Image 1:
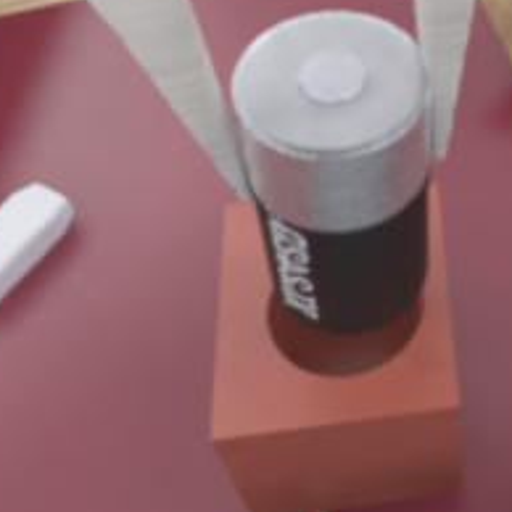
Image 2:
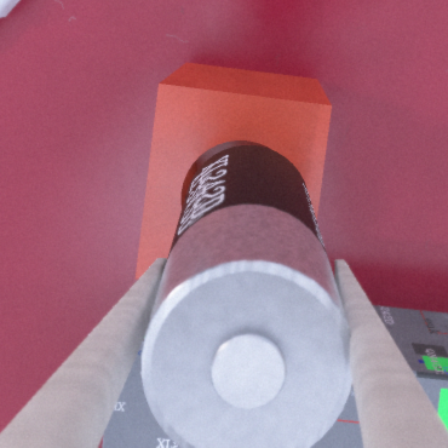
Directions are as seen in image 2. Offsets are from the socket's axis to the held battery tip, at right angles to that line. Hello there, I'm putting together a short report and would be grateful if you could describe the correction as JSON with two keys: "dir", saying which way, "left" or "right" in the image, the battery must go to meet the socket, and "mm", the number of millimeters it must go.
{"dir": "left", "mm": 2.1}
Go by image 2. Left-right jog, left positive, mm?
2.1 mm
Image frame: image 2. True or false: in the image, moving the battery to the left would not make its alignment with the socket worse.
True
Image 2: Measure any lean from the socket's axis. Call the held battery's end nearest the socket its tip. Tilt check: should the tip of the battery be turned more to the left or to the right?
right
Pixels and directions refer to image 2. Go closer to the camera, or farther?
Farther.
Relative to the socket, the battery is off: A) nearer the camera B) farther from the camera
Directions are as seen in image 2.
A
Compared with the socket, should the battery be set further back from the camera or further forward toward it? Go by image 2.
Further back
